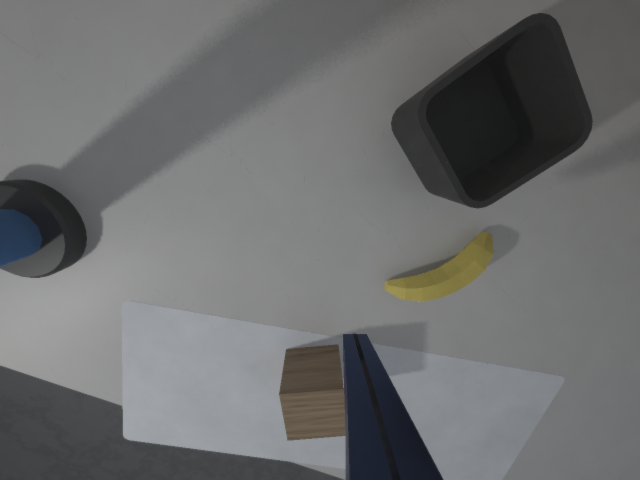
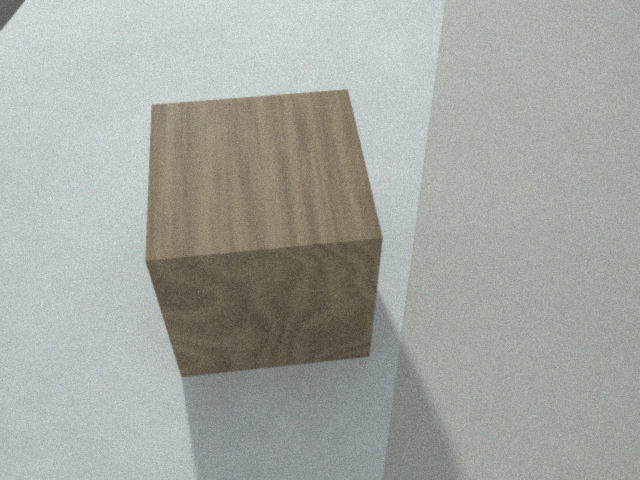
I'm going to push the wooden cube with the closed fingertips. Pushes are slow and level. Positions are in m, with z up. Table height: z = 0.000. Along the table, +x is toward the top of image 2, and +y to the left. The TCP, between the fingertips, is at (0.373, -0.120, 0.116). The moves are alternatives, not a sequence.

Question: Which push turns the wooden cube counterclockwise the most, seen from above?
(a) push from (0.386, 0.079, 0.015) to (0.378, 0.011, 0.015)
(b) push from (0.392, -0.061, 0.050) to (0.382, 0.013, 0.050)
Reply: (a)

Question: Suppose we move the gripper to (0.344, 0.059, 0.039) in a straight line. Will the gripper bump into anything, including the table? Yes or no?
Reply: No

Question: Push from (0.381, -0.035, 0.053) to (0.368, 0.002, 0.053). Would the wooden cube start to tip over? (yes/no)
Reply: no

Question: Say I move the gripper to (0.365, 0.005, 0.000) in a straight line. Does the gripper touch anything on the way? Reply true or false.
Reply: true

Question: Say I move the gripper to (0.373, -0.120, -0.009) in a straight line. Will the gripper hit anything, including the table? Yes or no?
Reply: Yes

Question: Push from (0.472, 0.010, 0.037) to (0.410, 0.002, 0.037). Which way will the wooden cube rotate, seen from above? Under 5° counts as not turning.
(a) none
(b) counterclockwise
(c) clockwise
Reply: c

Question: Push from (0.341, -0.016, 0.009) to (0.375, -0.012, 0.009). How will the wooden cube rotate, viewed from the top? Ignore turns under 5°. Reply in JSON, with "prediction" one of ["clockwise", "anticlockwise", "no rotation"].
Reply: {"prediction": "anticlockwise"}

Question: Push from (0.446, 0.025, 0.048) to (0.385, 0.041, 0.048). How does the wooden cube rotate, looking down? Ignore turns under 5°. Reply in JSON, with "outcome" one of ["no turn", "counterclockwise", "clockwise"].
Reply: {"outcome": "counterclockwise"}
